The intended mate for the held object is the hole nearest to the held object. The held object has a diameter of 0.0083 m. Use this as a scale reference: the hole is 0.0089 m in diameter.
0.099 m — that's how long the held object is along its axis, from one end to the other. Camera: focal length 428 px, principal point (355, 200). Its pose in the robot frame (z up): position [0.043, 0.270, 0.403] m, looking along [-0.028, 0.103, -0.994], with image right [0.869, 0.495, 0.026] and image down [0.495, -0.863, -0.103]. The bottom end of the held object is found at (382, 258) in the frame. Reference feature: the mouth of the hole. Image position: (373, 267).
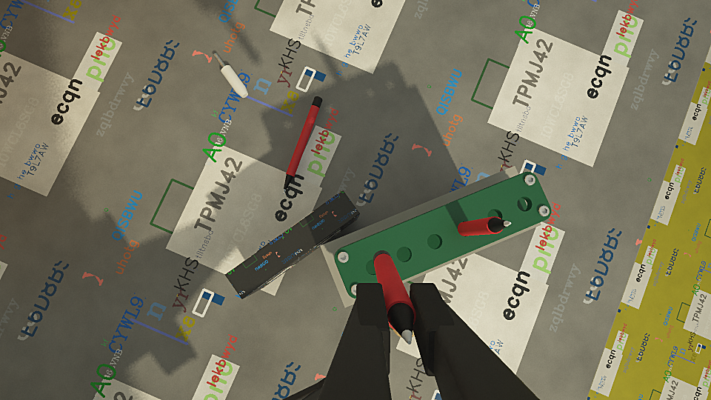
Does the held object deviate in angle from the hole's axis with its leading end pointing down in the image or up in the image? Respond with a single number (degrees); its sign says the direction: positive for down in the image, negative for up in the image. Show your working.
Leading end at (382, 258)
50 mm back along its center line: (391, 287)
If it were straight, that would be at (395, 263)
The difference has a component of 23.3 px down in the image
At about 3.01 px/mm, that's 23.3 / 3.01 = 7.7 mm
Its back end leans asin(7.7 / 50) = 9° that way, so its leading end points up in the image
So: -9

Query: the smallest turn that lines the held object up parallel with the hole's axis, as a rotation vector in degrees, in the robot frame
[-8, -3, 0]

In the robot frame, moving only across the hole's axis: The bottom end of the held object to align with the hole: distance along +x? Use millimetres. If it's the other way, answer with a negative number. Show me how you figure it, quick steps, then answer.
Move right ≈ -0.2 mm, along [0.87, 0.49, 0.00]
Move down in the image ≈ 6.6 mm, along [0.49, -0.87, 0.00]
x: -0.2 × 0.87 + 6.6 × 0.49 = 3.1 mm
So: 3.1

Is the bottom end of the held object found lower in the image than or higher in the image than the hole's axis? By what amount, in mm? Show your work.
Leading end at (382, 258), hole at (373, 267)
Gap along the axis ≈ 55.4 mm
Pushed straight in, it lands at (373, 255)
Its miss has a component of 11.5 px up in the image
Scale that way ≈ 1.74 px/mm
Offset = 11.5 / 1.74 = 6.6 mm
So: higher, 6.6 mm

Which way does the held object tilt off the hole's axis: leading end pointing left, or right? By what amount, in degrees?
right, 1°

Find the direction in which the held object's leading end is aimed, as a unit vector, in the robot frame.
[-0.05, 0.15, -0.99]

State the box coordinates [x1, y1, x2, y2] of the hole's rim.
[365, 259, 381, 275]

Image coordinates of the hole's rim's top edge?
(373, 259)

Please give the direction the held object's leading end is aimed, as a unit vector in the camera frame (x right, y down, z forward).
[0.00, -0.05, 1.00]

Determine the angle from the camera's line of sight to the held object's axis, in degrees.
11°
